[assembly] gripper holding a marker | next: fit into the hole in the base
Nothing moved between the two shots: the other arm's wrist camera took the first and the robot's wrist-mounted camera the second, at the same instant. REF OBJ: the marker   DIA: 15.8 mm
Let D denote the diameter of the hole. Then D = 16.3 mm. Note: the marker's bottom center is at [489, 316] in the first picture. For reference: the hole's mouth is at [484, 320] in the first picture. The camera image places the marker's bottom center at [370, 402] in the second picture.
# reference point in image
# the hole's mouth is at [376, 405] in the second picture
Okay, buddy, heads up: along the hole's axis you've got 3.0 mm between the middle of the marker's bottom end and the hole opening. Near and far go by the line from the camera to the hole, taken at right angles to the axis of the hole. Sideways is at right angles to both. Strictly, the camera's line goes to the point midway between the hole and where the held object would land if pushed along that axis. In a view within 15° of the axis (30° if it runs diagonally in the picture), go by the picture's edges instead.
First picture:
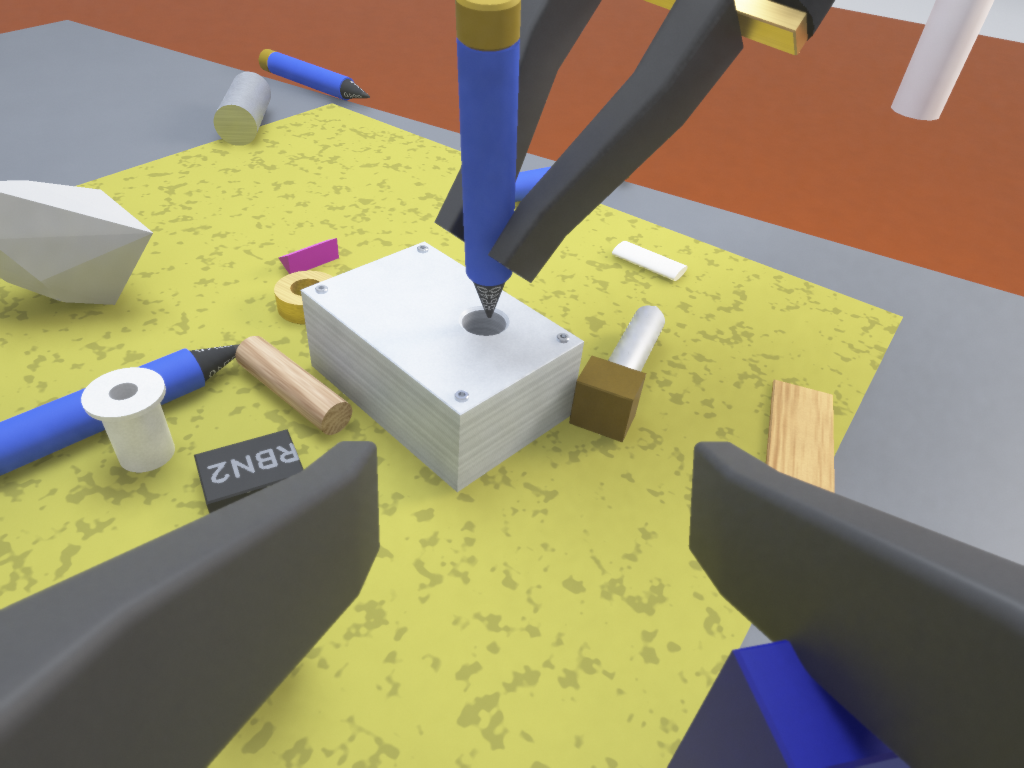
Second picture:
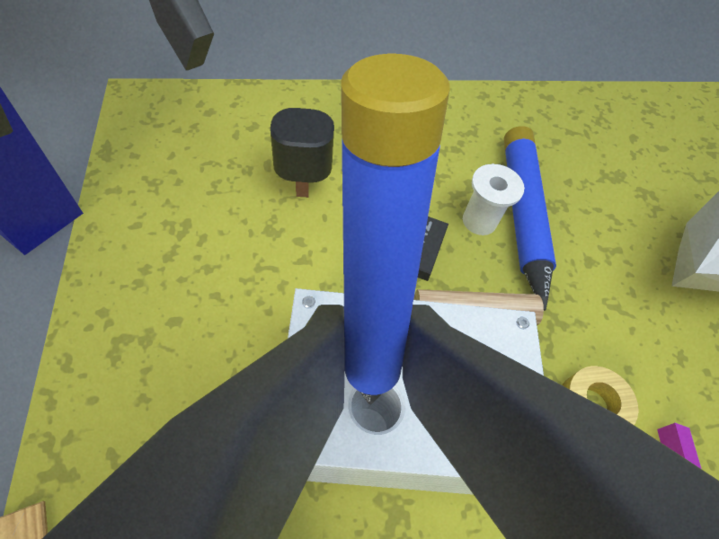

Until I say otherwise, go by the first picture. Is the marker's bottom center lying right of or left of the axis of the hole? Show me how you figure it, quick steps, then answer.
Bottom at [489, 316], hole at [484, 320]
Gap along the axis ≈ 3.0 mm
Pushed straight in, it lands at [488, 323]
Its miss has a component of 5.0 px right
Scale that way ≈ 2.77 px/mm
Offset = 5.0 / 2.77 = 1.8 mm
Final answer: right
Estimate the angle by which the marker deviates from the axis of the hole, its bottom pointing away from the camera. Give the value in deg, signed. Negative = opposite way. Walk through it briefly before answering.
If it were straight, the marker would be seen about 55° from end-on
It's seen about 45° from end-on
Its upper end leans 55 - 45 = 10° towards the camera, so its bottom points away from the camera
Final answer: 10
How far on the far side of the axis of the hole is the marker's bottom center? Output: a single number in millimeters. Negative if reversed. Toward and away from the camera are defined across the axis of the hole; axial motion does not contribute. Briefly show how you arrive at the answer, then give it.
The first picture: bottom at [489, 316], hole at [484, 320]
The second picture: bottom at [370, 402], hole at [376, 405]
Let g be the gap along the axis, d the offset away from the first picture's camera, and s the offset to the right in the first picture
s ≈ 1.8 mm
In the first picture it looks 1.5 mm out along the axis: 0.81 g + 0.58 d = 1.5
In the second picture it looks -2.2 mm across the axis (right is positive): 0.91 d - 0.42 s = -2.2
Solving: g = 3.0 mm, d = -1.6 mm
Final answer: -1.6
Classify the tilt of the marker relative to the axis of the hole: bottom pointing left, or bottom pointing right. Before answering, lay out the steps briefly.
Bottom at [489, 316]
50 mm back along its center line: [488, 198]
If it were straight, that would be at [498, 184]
The difference has a component of 8.3 px left
At about 3.26 px/mm, that's 8.3 / 3.26 = 2.5 mm
Its upper end leans asin(2.5 / 50) = 3° that way, so its bottom points right
Final answer: right
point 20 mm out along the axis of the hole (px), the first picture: [487, 273]
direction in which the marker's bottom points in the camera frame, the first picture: [-0.03, 0.63, 0.77]
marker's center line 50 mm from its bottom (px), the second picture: [377, 310]
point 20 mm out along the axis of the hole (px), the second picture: [385, 386]
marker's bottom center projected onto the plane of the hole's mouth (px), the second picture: [369, 404]
